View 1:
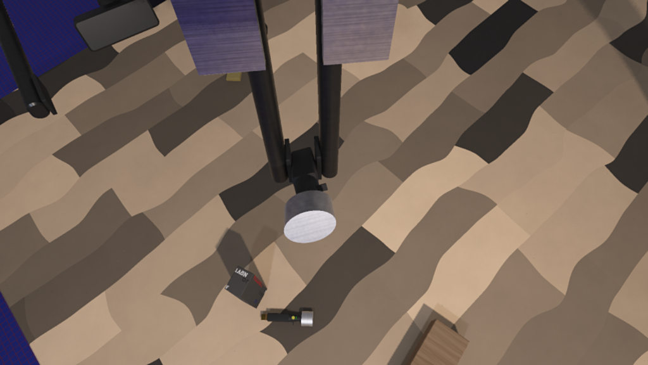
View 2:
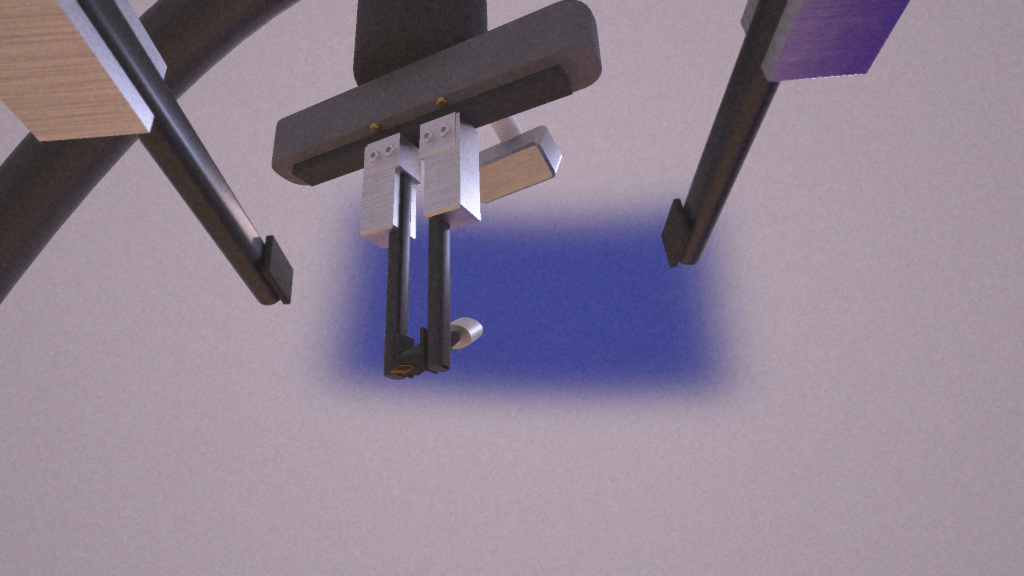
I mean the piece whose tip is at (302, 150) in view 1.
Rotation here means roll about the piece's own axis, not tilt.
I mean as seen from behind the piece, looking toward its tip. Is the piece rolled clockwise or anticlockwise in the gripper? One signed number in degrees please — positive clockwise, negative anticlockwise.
-11.2
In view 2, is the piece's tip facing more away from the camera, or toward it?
toward
